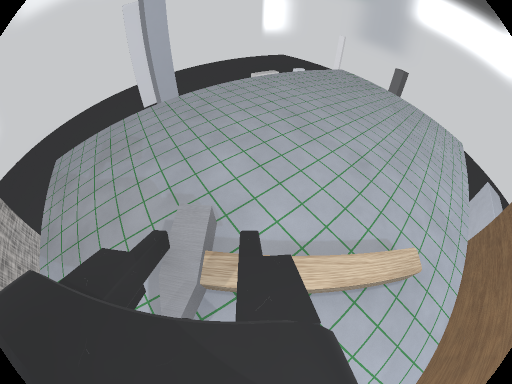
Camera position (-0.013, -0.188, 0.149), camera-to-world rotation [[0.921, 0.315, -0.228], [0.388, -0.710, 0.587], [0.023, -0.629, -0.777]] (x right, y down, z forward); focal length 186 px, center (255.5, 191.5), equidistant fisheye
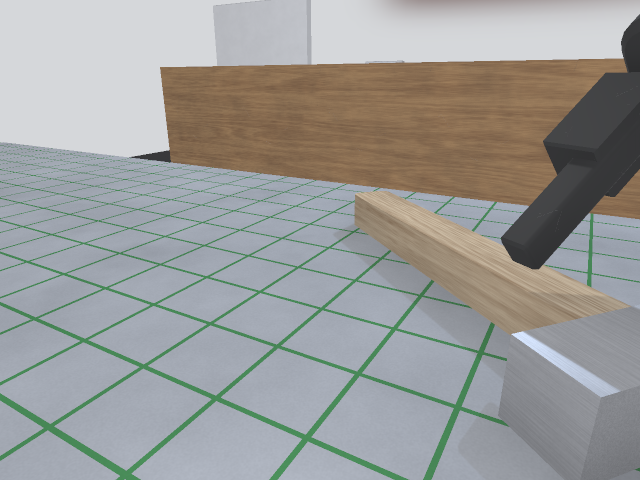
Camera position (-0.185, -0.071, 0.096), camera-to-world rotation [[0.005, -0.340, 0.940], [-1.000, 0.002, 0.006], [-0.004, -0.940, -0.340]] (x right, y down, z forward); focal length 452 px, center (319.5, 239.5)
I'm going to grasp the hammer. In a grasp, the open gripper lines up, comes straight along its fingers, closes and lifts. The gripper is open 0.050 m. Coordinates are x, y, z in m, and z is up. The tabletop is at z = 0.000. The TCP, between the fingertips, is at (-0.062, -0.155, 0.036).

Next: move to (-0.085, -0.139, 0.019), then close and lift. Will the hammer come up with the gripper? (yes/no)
yes

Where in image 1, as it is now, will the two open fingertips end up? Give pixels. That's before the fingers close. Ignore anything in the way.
(167, 221) and (224, 221)

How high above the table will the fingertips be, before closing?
0.019 m

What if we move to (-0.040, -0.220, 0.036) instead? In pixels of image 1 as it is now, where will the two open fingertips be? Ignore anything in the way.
(146, 335) and (227, 346)

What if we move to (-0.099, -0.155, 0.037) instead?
(136, 217) and (194, 218)

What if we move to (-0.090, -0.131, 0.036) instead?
(160, 201) and (220, 200)

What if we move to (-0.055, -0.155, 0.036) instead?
(176, 243) and (249, 243)

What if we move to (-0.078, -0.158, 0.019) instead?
(160, 242) and (220, 244)
